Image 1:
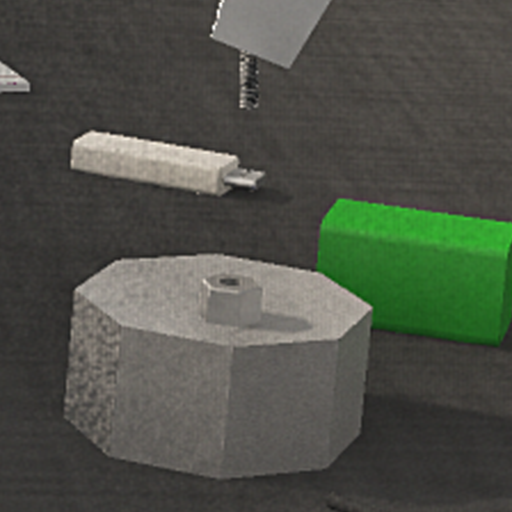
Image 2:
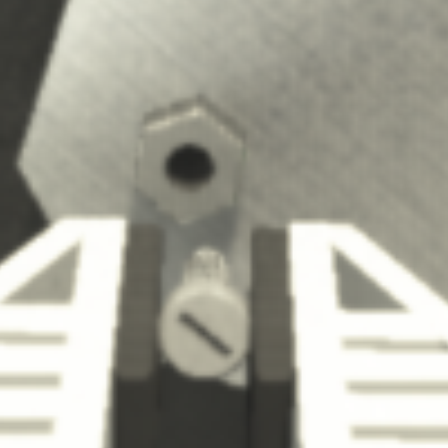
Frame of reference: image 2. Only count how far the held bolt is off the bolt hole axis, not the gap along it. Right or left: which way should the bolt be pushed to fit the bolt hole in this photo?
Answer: It should be pushed to the left.
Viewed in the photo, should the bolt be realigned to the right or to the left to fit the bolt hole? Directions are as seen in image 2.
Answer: Left
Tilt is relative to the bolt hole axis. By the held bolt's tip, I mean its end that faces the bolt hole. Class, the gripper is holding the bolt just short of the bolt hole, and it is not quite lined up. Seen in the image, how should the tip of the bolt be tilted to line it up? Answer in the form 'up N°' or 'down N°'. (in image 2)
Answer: up 5°
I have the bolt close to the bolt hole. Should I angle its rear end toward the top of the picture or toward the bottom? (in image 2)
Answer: Bottom
